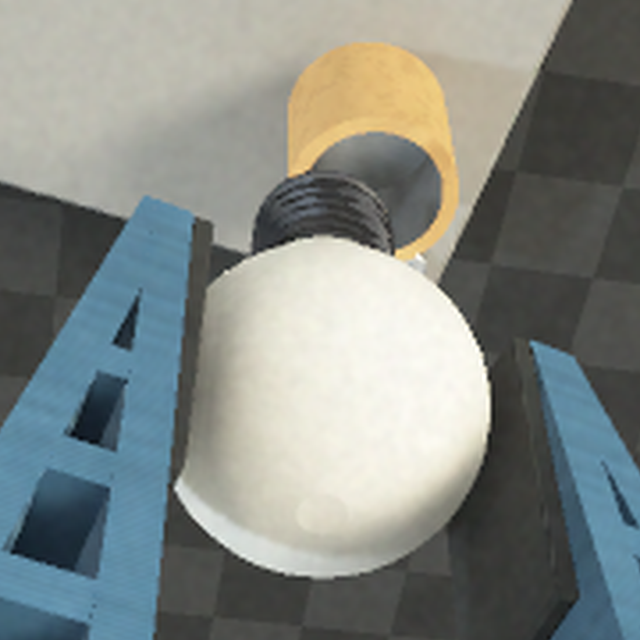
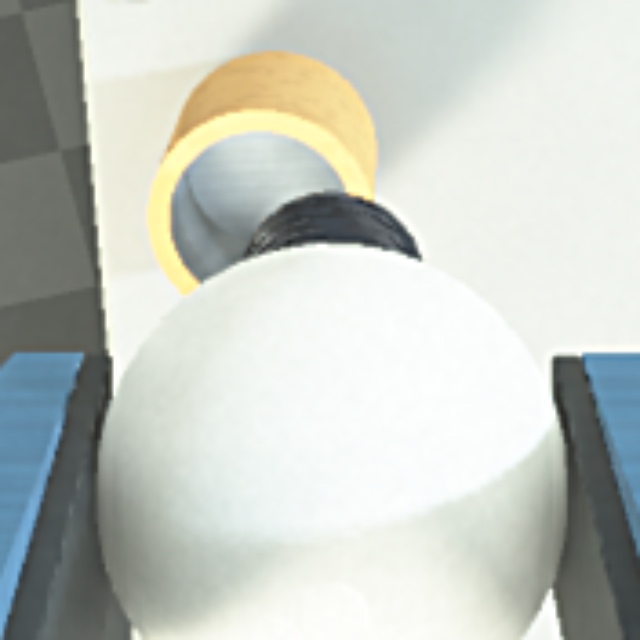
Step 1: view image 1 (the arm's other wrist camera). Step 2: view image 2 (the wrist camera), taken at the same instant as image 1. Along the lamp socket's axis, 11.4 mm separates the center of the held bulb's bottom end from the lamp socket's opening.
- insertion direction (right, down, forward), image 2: [0.03, -0.17, 0.98]
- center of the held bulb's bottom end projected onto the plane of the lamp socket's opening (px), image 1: x=321, y=173
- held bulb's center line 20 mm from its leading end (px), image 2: x=332, y=399

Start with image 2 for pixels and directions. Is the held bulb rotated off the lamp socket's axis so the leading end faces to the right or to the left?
left

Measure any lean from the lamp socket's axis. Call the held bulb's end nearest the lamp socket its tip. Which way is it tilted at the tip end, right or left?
left
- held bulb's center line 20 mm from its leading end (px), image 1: x=322, y=339
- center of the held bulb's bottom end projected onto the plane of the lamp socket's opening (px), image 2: x=336, y=222
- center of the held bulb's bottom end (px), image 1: x=323, y=229
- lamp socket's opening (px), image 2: x=260, y=219
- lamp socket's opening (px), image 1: x=373, y=194
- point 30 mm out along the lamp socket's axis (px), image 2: x=228, y=378

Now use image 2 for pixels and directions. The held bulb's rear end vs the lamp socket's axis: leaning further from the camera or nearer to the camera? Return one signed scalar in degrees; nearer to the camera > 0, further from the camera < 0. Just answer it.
-1
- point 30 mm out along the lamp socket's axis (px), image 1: x=388, y=360
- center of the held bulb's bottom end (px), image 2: x=332, y=275
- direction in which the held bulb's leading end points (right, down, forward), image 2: [0.00, -0.20, 0.98]

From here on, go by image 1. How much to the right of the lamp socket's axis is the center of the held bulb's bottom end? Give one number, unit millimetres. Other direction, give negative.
-5.4

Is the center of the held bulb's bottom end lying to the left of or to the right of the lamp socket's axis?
left
